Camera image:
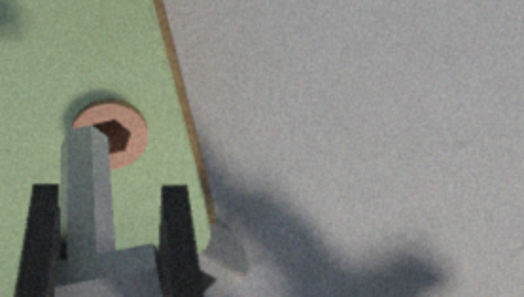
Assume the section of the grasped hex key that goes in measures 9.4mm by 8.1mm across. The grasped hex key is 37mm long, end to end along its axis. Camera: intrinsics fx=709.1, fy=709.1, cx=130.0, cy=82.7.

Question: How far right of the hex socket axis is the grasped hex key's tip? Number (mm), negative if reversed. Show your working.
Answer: Leading end at (84, 140), hex socket at (109, 137)
Gap along the axis ≈ 16.8 mm
Pushed straight in, it lands at (86, 97)
Its miss has a component of 24.0 px left
Scale that way ≈ 4.59 px/mm
Offset = 24.0 / 4.59 = 5.2 mm
Final answer: -5.2

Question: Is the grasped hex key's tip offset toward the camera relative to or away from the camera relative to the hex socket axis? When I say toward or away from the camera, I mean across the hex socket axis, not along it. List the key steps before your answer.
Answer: Leading end at (84, 140), hex socket at (109, 137)
Gap along the axis ≈ 16.8 mm
Pushed straight in, it lands at (86, 97)
Its miss has a component of 39.3 px toward the camera
Scale that way ≈ 3.94 px/mm
Offset = 39.3 / 3.94 = 10.0 mm
Final answer: toward

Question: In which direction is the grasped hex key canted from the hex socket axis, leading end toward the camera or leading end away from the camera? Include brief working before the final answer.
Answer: Leading end at (84, 140)
30 mm back along its center line: (88, 270)
If it were straight, that would be at (77, 244)
The difference has a component of 28.3 px away from the camera
At about 4.82 px/mm, that's 28.3 / 4.82 = 5.9 mm
Its back end leans asin(5.9 / 30) = 11° that way, so its leading end points toward the camera
Final answer: toward

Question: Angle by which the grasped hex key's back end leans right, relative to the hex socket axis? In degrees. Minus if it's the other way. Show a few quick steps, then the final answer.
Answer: Leading end at (84, 140)
30 mm back along its center line: (88, 270)
If it were straight, that would be at (77, 244)
The difference has a component of 11.9 px right
At about 6.31 px/mm, that's 11.9 / 6.31 = 1.9 mm
Its back end leans asin(1.9 / 30) = 4° that way, so its leading end points left
Final answer: 4

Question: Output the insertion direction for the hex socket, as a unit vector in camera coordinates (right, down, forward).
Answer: [-0.02, -0.47, 0.88]

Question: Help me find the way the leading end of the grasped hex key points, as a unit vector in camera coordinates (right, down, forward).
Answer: [-0.07, -0.64, 0.77]
